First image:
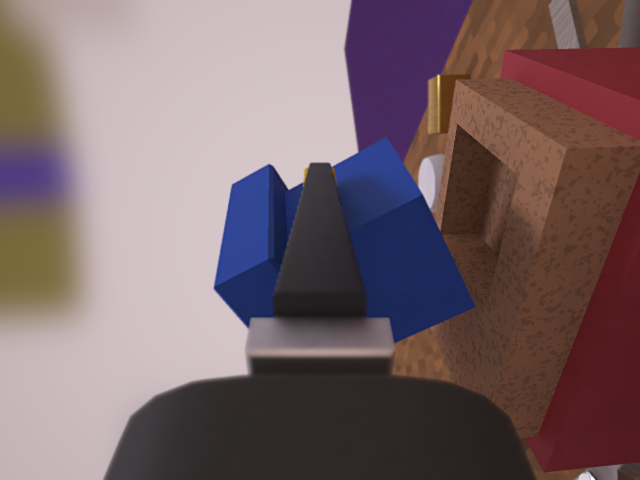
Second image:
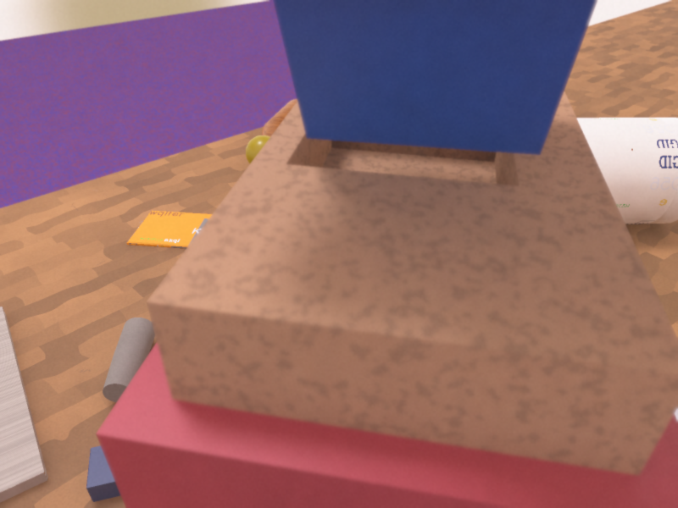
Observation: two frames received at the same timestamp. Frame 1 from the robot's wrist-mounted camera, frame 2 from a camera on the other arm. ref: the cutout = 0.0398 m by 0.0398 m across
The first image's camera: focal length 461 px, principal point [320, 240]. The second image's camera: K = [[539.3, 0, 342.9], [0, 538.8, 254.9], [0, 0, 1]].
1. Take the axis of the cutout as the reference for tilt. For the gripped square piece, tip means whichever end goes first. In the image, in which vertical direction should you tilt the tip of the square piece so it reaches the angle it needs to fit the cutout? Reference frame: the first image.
Down
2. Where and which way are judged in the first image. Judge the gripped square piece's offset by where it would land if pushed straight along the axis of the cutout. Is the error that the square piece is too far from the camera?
No
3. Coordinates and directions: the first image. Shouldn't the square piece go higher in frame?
Yes
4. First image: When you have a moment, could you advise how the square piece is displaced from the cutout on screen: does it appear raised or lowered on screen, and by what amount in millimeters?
Lowered, 1 mm
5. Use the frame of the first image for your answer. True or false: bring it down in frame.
False
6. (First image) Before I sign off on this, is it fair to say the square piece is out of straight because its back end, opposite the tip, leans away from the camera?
Yes
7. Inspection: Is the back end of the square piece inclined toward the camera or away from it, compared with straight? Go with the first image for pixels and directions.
The back end is inclined 16° away from the camera.
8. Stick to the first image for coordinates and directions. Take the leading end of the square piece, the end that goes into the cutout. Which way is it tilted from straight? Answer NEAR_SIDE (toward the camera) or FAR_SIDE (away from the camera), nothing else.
NEAR_SIDE
